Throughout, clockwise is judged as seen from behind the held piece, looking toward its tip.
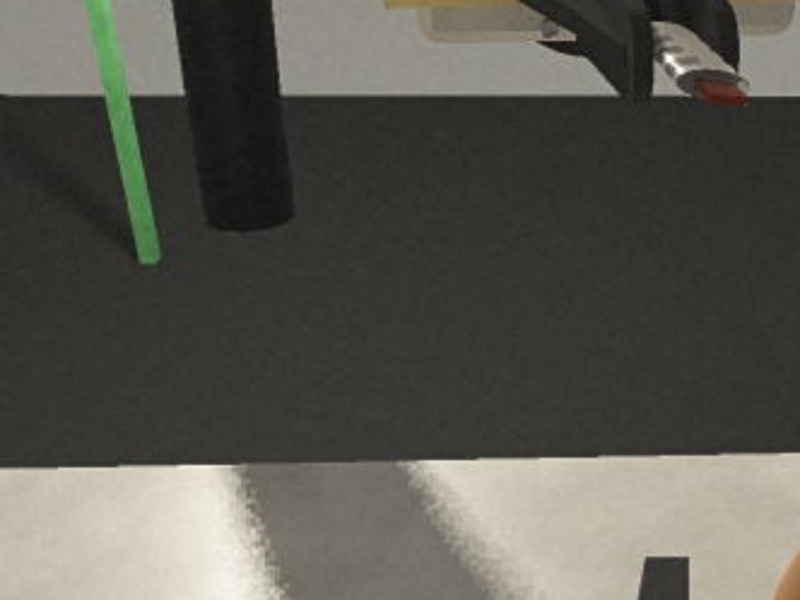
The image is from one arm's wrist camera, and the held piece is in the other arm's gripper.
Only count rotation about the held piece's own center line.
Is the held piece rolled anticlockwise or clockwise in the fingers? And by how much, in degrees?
anticlockwise, 8°
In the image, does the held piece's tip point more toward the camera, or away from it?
toward
